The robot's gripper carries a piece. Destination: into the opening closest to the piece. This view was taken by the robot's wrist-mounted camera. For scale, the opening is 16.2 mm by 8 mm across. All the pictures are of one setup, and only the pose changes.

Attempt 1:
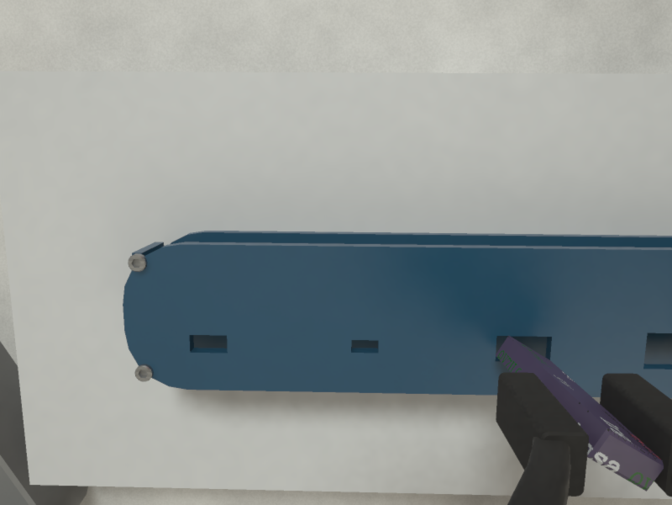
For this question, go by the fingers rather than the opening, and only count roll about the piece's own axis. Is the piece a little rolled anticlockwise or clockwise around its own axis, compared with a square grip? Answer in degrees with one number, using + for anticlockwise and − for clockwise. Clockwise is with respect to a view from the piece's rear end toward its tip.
-31.0
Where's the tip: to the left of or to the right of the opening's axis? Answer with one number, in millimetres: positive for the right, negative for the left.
-1.6
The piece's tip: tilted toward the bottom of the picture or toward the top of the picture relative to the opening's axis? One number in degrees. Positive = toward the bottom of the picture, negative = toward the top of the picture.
-0.2
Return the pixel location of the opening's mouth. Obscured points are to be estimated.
(523, 349)
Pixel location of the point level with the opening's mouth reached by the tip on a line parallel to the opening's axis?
(517, 351)

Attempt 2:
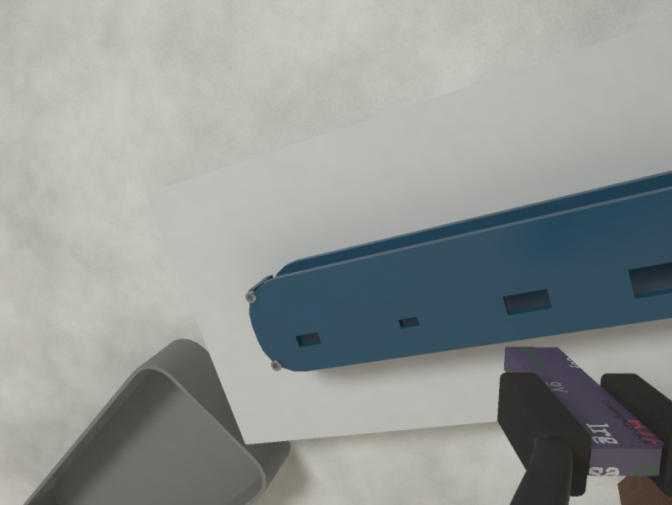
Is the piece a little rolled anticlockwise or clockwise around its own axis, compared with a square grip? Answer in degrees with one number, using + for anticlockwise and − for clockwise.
0.0
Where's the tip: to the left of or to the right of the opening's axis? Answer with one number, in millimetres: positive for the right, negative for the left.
1.7
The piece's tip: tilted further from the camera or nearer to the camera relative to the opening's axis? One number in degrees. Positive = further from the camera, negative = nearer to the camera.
7.8
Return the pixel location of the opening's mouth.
(527, 302)
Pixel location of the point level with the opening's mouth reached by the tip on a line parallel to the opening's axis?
(532, 292)

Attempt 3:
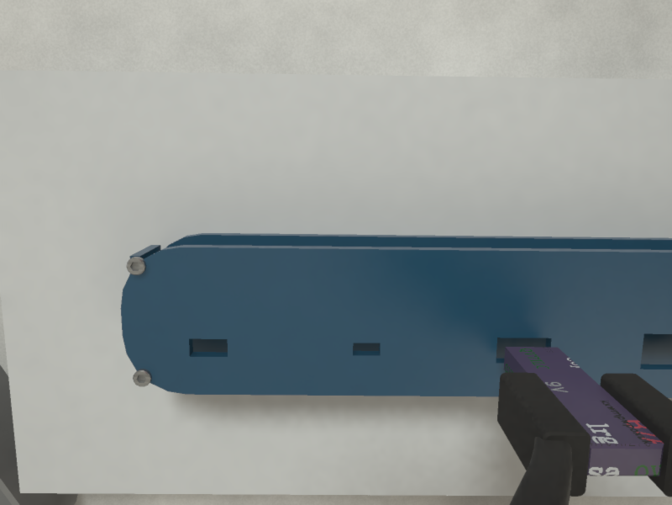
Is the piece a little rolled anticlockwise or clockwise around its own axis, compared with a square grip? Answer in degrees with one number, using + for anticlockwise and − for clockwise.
0.0
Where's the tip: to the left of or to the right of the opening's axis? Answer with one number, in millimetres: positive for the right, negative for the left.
0.0
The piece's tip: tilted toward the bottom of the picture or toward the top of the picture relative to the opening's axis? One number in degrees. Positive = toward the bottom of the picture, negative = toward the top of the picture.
0.0
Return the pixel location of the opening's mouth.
(523, 350)
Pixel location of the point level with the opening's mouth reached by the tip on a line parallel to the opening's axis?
(523, 350)

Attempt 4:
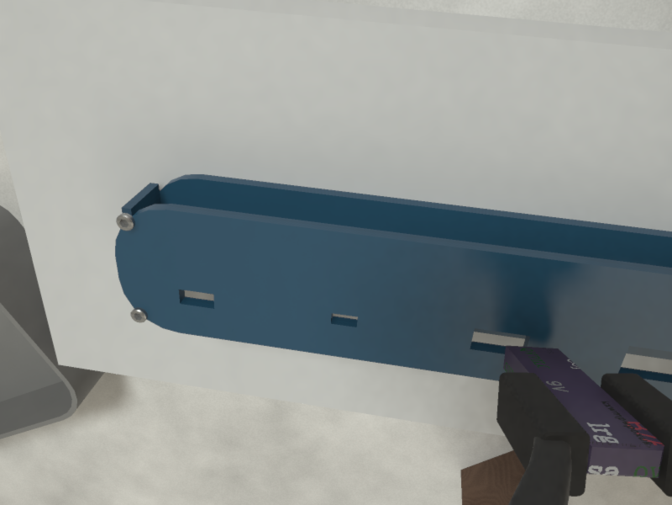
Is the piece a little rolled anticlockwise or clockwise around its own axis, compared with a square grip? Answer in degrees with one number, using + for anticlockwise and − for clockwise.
-3.1
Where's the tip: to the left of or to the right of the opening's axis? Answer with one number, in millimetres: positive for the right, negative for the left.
7.7
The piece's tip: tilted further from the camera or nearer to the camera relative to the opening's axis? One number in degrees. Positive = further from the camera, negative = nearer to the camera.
16.6
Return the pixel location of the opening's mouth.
(499, 342)
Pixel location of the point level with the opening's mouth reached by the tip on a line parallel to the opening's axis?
(527, 346)

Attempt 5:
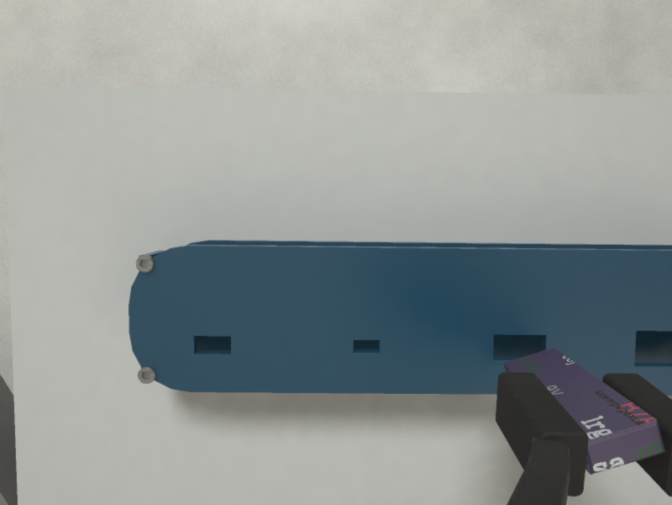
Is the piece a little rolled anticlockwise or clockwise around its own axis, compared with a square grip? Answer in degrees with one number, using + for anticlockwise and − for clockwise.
18.0
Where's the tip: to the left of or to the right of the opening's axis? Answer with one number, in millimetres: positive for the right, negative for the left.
0.2
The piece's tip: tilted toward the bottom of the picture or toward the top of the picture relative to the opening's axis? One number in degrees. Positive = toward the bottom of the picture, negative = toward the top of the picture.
-0.3
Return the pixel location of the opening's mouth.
(519, 347)
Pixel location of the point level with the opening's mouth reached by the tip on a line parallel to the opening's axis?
(520, 356)

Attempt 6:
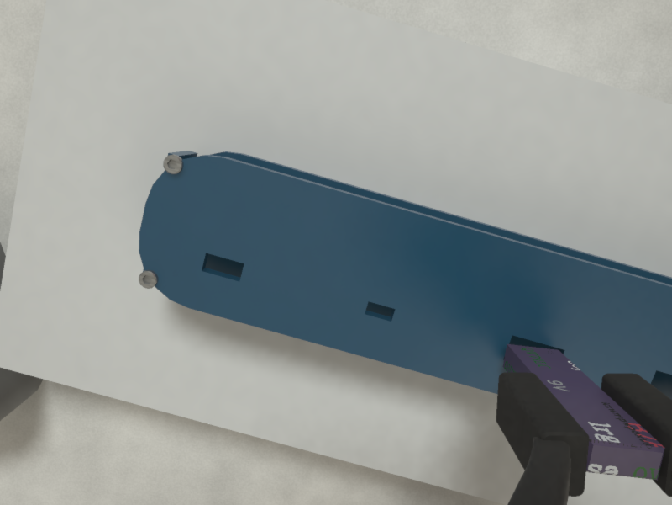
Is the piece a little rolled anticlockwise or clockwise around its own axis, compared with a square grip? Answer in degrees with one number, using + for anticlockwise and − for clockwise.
-6.4
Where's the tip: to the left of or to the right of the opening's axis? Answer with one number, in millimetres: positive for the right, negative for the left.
-1.8
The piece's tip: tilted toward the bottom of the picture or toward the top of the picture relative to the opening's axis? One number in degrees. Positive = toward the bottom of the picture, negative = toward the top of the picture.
1.8
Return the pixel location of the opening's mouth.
(534, 354)
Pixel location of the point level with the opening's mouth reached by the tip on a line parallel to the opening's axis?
(527, 354)

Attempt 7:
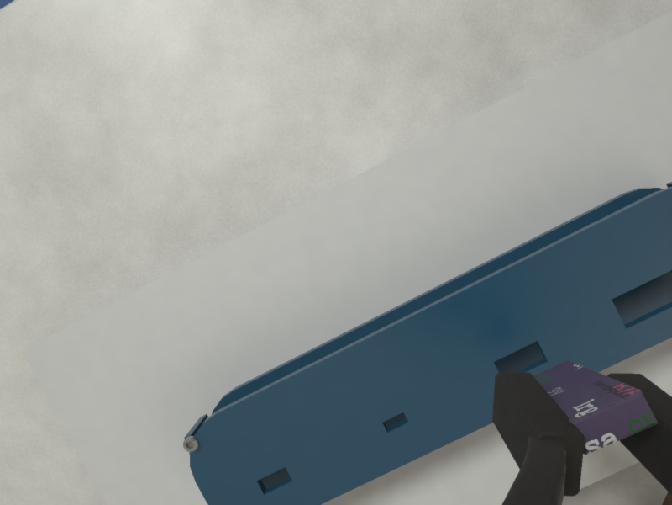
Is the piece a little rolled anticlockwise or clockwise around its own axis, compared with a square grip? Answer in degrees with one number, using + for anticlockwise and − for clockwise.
25.5
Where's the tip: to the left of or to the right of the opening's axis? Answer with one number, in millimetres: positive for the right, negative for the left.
1.1
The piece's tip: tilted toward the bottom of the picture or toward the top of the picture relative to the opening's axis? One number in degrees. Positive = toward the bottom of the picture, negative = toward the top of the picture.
9.6
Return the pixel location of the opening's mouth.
(520, 361)
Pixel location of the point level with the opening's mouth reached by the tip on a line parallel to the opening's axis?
(524, 357)
